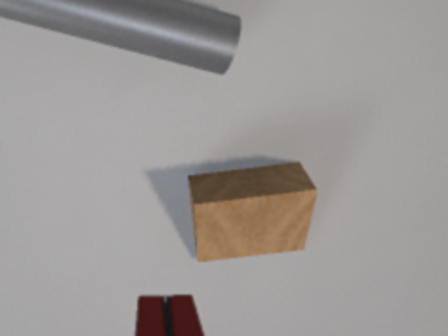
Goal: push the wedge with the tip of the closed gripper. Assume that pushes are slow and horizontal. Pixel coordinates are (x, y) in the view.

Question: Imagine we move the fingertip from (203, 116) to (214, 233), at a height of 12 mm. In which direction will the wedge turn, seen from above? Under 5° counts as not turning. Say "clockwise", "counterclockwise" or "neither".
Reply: counterclockwise

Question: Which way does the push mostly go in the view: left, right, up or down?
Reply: down
